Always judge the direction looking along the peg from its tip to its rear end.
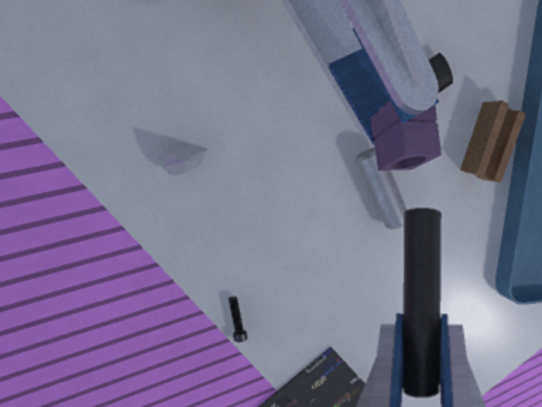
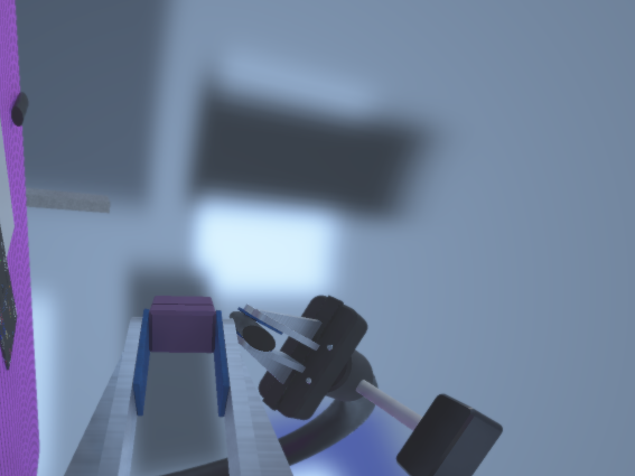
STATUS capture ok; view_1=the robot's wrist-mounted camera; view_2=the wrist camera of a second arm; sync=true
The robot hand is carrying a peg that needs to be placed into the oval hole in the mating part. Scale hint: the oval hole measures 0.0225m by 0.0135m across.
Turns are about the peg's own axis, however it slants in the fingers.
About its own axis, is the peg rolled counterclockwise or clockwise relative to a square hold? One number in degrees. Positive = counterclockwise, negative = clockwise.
0
